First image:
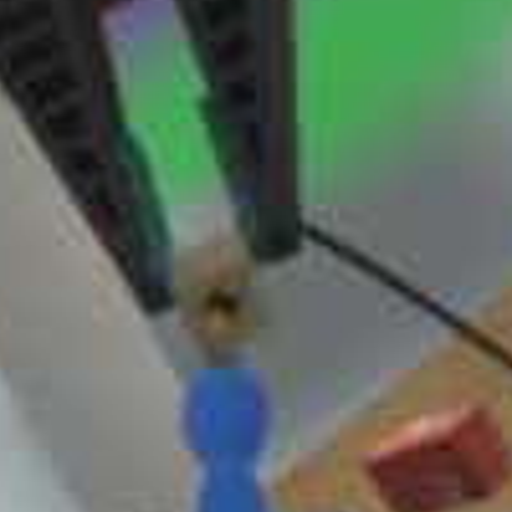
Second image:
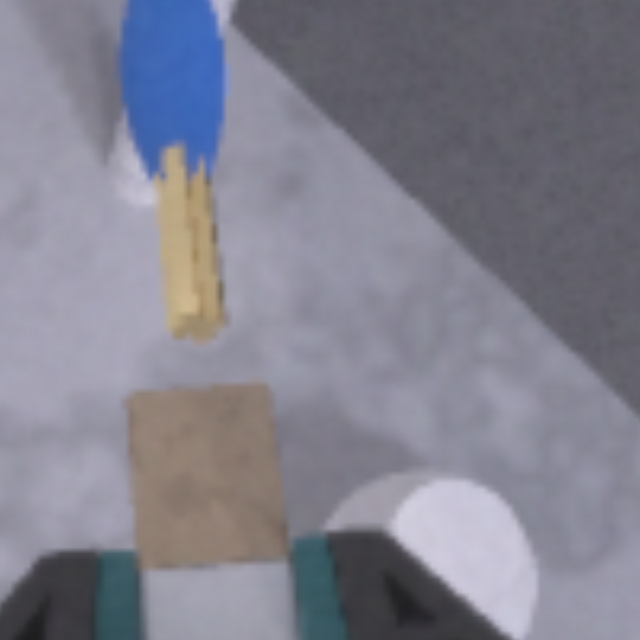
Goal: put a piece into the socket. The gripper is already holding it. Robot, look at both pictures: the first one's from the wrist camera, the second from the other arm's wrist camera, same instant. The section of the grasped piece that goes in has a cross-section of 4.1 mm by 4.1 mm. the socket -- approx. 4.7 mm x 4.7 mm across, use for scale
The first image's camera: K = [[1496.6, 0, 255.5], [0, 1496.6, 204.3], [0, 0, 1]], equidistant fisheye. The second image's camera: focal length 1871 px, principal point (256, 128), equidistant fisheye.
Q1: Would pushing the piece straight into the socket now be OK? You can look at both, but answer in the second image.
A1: Not yet. Turn the piece 17° counterclockwise, as seen from its back end. Then slide it straight in.

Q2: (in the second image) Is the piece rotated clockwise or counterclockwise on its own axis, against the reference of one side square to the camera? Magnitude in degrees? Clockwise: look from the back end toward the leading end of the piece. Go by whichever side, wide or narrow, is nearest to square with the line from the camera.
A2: Can't tell exactly from this view: probably between 35° clockwise and 12° counterclockwise. A closer look or another angle would help.
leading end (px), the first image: (218, 327)
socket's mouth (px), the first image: (222, 308)
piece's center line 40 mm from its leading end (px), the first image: (228, 466)
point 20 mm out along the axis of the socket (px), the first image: (226, 364)
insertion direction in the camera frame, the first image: [-0.05, -0.25, 0.97]
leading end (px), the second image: (197, 328)
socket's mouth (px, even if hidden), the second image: (199, 422)
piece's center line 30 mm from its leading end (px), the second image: (169, 37)
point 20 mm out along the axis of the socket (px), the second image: (179, 206)
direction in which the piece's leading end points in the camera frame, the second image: [0.10, 0.74, -0.67]
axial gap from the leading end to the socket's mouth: 8.0 mm
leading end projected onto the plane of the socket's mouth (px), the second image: (206, 419)
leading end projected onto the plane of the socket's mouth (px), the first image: (217, 306)
